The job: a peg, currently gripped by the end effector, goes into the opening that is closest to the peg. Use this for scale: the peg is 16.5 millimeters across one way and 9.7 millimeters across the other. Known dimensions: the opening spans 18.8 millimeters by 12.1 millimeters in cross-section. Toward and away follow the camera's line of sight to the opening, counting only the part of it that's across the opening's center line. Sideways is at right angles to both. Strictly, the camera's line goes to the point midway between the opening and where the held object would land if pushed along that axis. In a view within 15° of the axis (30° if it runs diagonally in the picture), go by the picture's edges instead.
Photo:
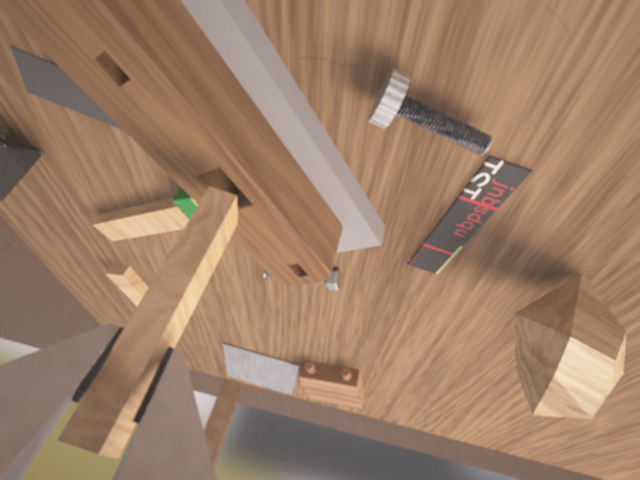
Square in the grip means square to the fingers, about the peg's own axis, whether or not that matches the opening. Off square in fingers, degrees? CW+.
-17°

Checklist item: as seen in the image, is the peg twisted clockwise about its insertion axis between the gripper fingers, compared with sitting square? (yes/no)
No

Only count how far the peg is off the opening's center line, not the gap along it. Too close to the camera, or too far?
Too close.

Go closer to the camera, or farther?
Farther.

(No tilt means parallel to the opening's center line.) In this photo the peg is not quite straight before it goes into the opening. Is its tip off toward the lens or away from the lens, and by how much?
Toward the lens, 4°

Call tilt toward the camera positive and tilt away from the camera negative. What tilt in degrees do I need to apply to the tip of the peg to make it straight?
-4°

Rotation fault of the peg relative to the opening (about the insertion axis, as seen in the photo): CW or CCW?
CW

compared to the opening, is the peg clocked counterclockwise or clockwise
clockwise

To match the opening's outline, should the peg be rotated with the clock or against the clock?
against

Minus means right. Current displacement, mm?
-2.3 mm
